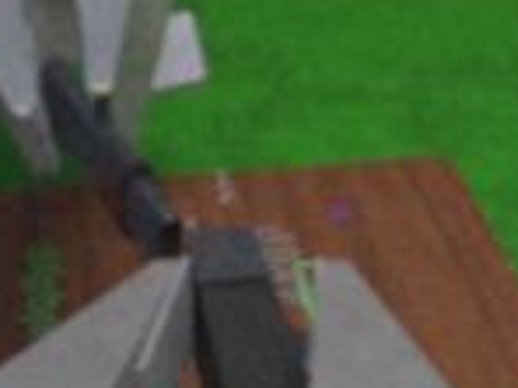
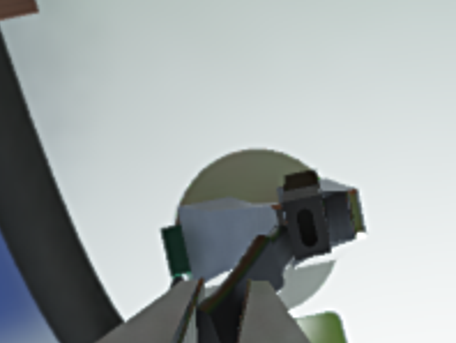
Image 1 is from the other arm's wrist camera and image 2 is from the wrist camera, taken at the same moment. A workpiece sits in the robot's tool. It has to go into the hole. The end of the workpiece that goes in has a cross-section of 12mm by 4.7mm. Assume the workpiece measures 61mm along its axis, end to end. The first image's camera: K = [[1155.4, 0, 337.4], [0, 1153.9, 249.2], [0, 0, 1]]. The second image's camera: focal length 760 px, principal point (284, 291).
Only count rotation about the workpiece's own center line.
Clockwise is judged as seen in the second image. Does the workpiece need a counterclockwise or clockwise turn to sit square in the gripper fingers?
Clockwise

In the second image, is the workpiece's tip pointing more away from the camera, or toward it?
Away

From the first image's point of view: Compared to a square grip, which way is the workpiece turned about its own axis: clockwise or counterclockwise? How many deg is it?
18° clockwise

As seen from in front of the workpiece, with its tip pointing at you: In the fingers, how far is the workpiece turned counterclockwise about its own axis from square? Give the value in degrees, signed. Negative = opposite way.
-18
